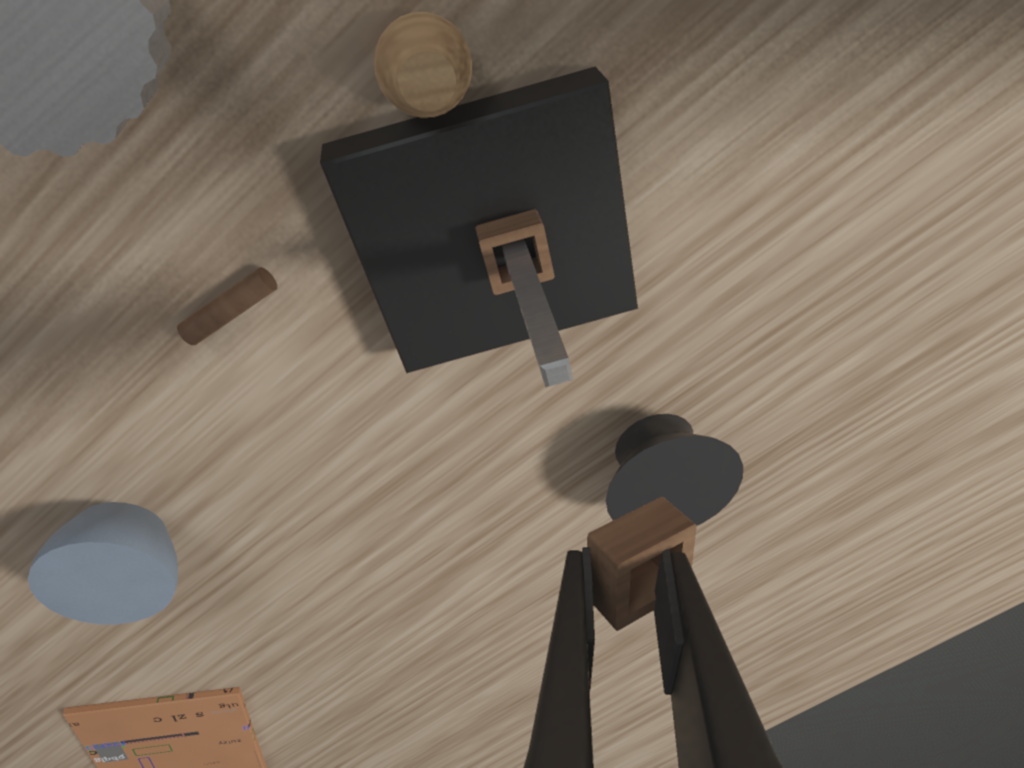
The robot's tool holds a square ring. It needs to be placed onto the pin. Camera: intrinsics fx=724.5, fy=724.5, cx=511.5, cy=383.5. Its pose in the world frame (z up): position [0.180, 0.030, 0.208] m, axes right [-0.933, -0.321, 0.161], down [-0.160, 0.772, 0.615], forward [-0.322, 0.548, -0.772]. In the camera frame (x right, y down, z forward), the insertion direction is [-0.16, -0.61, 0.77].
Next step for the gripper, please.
Swing the square ring's tail end 22.5 degrees to the left, pivoting on its leading end. Turn it 11.4 degrees anticlockwise, as seen from its tail end. Shift the square ring 14.3 mm nearer to the camera. Then guide it straight on.
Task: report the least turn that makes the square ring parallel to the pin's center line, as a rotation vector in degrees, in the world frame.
[-13, 18, 0]
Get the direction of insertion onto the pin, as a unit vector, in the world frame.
[0.00, 0.00, -1.00]
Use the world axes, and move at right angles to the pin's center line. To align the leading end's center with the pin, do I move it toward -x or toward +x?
+x
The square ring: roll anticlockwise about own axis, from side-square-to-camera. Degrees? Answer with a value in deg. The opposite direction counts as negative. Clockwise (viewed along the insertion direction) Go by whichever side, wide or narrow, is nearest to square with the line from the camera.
-31.7
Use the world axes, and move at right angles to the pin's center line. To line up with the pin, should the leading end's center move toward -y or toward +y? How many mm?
-y, 10.8 mm
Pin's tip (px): [557, 375]
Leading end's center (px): [624, 547]
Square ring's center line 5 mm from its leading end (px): [640, 563]
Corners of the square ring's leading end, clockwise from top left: [586, 532], [663, 494], [658, 560], [586, 599]
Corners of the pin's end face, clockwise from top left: [545, 370], [566, 364], [569, 380], [549, 386]
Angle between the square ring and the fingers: 33.9 degrees
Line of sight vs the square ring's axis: 57.9 degrees
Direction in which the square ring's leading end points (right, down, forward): [-0.51, -0.45, 0.73]
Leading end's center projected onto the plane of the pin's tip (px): [577, 416]
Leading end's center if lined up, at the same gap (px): [602, 505]
